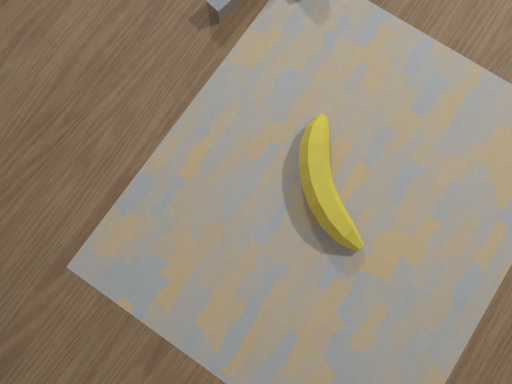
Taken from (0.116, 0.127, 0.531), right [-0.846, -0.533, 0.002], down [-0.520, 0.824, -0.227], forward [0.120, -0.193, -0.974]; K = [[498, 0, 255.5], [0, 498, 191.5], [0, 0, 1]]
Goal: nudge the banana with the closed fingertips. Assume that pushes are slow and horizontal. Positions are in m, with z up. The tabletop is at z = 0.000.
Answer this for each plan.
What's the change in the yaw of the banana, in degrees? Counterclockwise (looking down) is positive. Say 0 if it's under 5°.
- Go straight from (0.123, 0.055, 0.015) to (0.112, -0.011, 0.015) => 12
